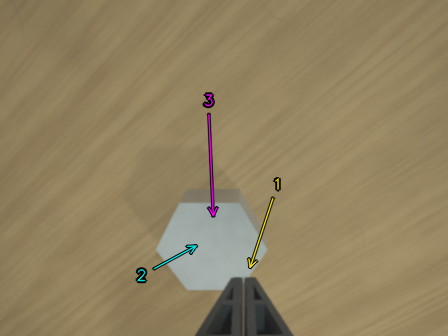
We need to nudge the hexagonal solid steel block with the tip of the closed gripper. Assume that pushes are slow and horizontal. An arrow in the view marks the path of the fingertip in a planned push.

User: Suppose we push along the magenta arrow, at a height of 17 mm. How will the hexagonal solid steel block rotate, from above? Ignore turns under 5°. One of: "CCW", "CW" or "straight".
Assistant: straight

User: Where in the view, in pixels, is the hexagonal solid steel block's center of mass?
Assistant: (213, 239)

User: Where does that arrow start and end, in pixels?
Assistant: From (208, 114) to (213, 215)
